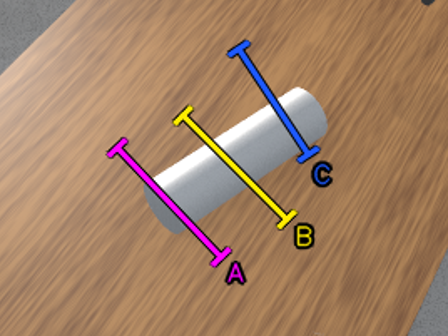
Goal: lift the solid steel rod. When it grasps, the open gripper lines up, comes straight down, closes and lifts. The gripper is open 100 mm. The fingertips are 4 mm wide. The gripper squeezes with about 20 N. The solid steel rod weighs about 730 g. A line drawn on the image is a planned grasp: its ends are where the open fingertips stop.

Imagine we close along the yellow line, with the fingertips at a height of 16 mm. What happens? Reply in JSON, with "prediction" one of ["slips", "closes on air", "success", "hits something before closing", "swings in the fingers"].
{"prediction": "success"}
